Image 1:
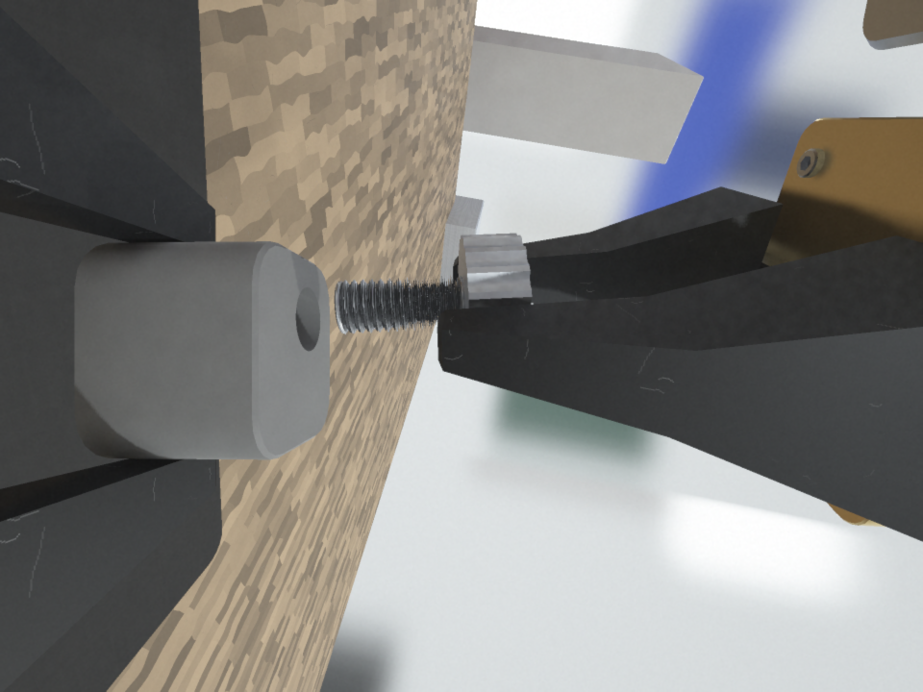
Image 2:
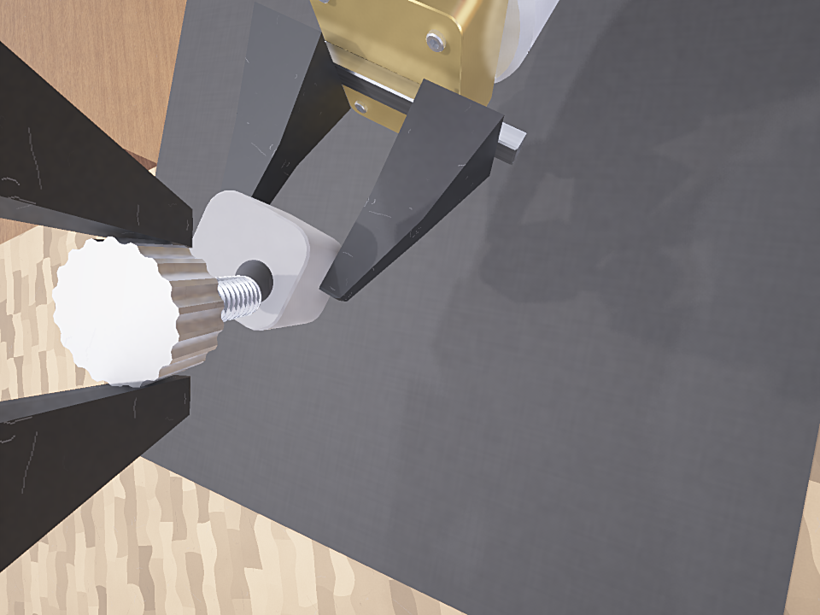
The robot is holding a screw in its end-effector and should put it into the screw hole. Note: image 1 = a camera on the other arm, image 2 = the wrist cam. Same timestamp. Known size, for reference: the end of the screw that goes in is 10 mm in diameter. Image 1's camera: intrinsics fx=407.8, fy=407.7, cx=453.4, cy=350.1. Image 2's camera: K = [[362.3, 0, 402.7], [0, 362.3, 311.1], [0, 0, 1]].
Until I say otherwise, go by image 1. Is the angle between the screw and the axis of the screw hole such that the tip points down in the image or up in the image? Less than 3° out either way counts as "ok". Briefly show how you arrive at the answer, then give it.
Tip at (340, 307)
30 mm back along its center line: (502, 300)
If it were straight, that would be at (504, 307)
The difference has a component of 7.0 px up in the image
At about 5.47 px/mm, that's 7.0 / 5.47 = 1.3 mm
Its tail end leans asin(1.3 / 30) = 2° that way, so its tip points down in the image
Answer: ok
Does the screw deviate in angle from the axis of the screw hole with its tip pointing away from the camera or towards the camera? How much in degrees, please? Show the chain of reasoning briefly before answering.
If it were straight, the screw would be seen about 73° from end-on
It's seen about 78° from end-on
Its tail end leans 78 - 73 = 5° away from the camera, so its tip points towards the camera
Answer: 5° towards
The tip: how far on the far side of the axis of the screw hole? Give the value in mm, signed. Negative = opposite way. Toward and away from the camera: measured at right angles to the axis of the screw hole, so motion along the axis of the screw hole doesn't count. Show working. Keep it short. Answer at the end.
Image 1: tip at (340, 307), screw hole at (309, 319)
Image 2: tip at (244, 295), screw hole at (253, 281)
Let g be the gap along the axis, d the offset away from image 1's camera, and s the offset downward in image 1
s ≈ -2.1 mm
In image 1 it looks 5.5 mm out along the axis: 0.93 g + 0.36 d + 0.01 s = 5.5
In image 2 it looks 3.5 mm across the axis (down is positive): 0.94 d - 0.35 s = 3.5
Solving: g = 4.8 mm, d = 2.9 mm
Answer: 2.9
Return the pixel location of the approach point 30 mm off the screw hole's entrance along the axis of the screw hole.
(479, 319)
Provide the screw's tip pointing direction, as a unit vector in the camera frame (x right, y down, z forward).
[-1.00, 0.05, -0.05]
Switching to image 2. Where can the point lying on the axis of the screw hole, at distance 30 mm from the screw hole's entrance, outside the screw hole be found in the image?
(148, 275)
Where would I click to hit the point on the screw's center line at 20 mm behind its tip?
(178, 305)
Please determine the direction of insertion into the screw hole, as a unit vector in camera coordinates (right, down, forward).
[0.21, -0.04, 0.98]
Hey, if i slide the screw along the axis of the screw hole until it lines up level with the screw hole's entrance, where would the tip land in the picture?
(256, 295)
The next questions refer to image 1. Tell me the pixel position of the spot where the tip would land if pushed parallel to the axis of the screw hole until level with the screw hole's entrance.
(314, 307)
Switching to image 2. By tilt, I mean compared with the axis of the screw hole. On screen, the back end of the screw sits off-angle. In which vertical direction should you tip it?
Up
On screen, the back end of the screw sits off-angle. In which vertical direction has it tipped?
Down
